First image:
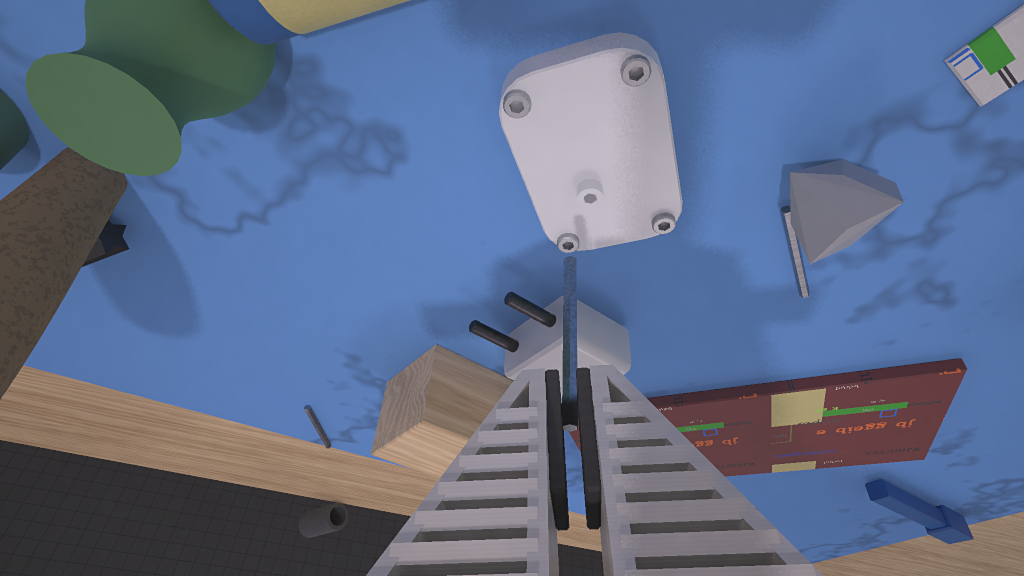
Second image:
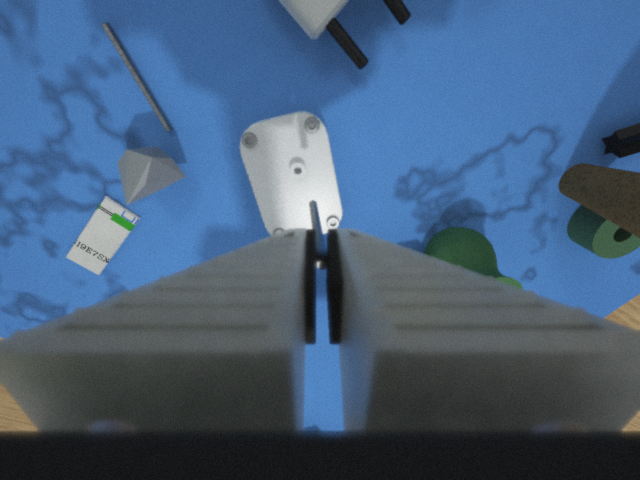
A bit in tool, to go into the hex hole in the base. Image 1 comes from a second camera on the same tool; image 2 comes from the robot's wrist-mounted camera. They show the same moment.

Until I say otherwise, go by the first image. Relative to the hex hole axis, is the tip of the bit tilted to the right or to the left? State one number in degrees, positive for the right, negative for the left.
+1
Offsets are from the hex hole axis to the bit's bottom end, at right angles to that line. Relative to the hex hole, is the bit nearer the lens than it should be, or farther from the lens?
Nearer
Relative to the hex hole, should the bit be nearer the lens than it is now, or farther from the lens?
Farther
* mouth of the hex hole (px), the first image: (590, 199)
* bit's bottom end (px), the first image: (570, 260)
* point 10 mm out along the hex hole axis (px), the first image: (591, 226)
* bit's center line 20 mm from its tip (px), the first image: (570, 336)
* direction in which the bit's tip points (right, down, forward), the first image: [0.06, -0.77, 0.64]
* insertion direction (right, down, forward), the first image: [0.04, -0.77, 0.64]
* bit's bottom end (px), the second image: (312, 203)
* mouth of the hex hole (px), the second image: (297, 170)
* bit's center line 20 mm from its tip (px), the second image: (316, 228)
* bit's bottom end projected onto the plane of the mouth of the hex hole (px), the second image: (310, 182)
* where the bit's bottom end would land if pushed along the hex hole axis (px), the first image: (568, 184)
